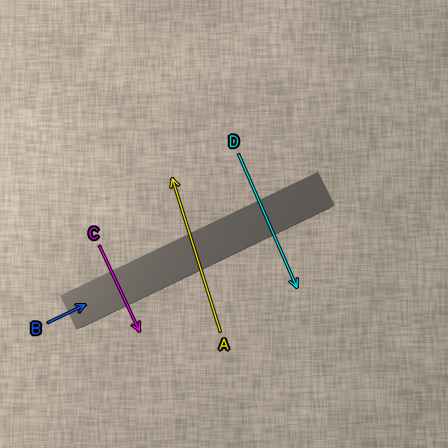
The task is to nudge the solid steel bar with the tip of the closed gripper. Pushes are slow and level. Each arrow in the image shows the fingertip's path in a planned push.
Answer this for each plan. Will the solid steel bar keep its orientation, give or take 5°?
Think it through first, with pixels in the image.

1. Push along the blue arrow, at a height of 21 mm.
Center of mass: (198, 250)
Path: (47, 322) to (84, 304)
The line of the push goes through the center of mass.
That leaves almost no lever to turn it.
Answer: Yes.
